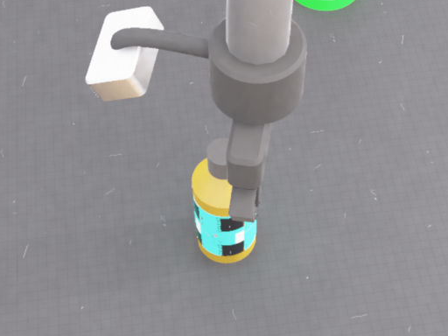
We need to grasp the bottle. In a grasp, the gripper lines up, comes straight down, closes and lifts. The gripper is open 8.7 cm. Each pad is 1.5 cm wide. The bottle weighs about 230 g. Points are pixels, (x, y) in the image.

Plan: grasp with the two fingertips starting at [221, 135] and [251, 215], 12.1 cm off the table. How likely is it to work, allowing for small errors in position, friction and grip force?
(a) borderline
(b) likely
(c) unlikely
a
